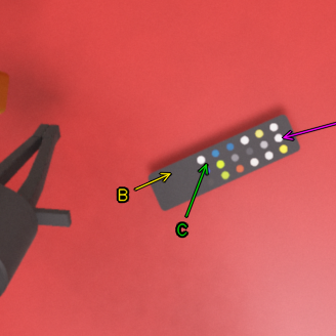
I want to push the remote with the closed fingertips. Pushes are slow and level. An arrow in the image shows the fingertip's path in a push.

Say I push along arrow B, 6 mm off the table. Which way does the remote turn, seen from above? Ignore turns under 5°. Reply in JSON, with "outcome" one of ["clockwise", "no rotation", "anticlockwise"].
{"outcome": "no rotation"}
